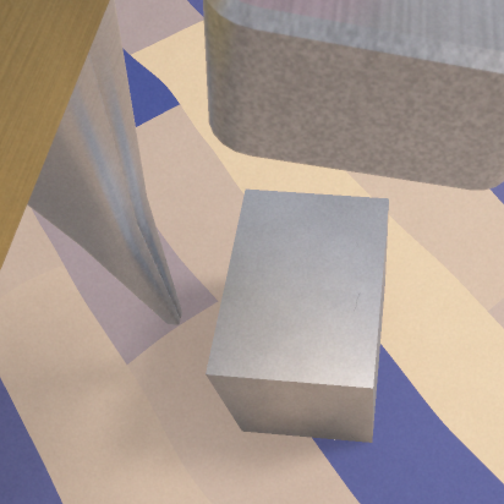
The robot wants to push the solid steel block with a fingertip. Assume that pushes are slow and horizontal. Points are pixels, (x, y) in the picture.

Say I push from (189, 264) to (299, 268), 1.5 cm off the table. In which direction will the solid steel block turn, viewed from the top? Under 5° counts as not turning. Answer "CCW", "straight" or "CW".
CW
